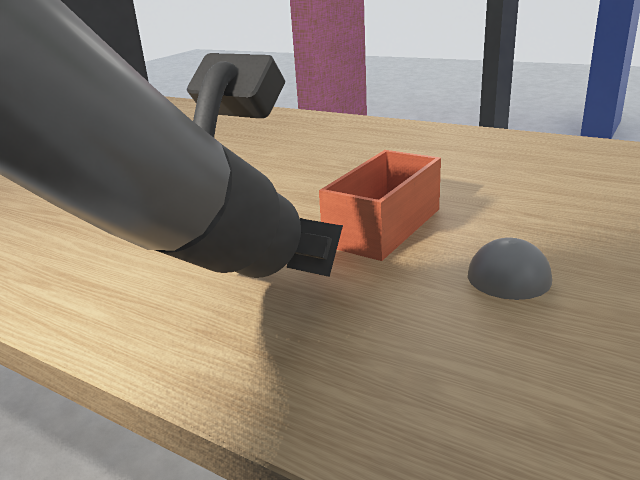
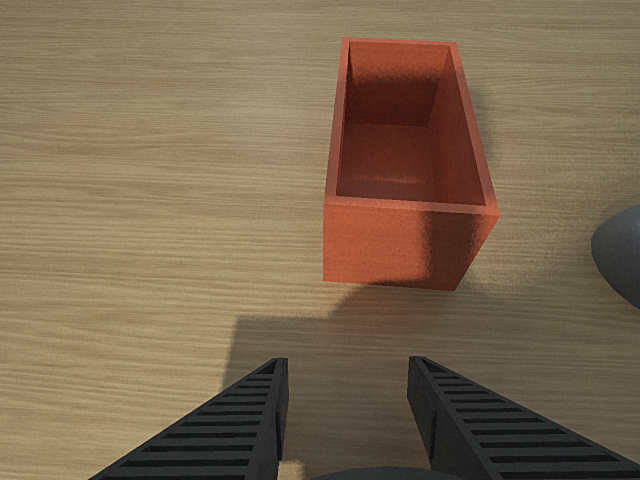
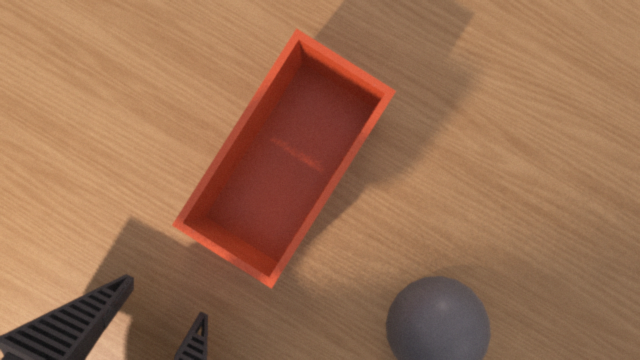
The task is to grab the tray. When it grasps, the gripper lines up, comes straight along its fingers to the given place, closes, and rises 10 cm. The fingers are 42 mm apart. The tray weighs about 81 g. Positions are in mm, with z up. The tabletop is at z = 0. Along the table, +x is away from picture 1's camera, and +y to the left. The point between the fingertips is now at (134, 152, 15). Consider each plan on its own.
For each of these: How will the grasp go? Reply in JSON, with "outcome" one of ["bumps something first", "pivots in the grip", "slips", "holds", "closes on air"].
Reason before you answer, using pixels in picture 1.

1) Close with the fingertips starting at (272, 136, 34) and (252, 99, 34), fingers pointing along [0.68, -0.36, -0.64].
Open fingertips: (321, 173) and (359, 178)
Their height above the table: 34 mm
Way in: a finger hits the tray at (347, 172).
Answer: {"outcome": "bumps something first"}

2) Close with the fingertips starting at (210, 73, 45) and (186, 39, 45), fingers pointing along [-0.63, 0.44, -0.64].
Open fingertips: (390, 182) and (433, 190)
Their height above the table: 45 mm
Way in: clear.
The fingers overlap it by 22 mm from their tips.
Width at the pads: 3 mm
Once gripped, the pads press on it head-on.
Weight: about 81 g
Center of mass: (383, 205)
The pads can hold that.
Answer: {"outcome": "holds"}

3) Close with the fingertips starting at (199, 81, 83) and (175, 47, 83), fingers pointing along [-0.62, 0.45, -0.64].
Open fingertips: (382, 145) and (426, 152)
Their height above the table: 83 mm
Way in: clear.
Between the pads: nothing. They close 31 mm to the side of it.
Answer: {"outcome": "closes on air"}

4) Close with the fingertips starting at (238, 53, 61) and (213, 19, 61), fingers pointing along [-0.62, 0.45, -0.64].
Open fingertips: (408, 154) and (450, 161)
Their height above the table: 61 mm
Way in: clear.
Between the pads: nothing. They close 1 mm to the side of it.
Answer: {"outcome": "closes on air"}

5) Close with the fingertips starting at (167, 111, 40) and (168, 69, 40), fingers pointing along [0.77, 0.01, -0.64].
Open fingertips: (350, 209) and (400, 206)
Their height above the table: 40 mm
Way in: a finger hits the tray at (349, 196).
Answer: {"outcome": "bumps something first"}

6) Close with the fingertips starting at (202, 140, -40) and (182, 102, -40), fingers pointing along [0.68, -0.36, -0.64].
Open fingertips: (321, 272) and (362, 281)
Their height above the table: -40 mm
Way in: a finger hits the table at (284, 264).
Answer: {"outcome": "bumps something first"}
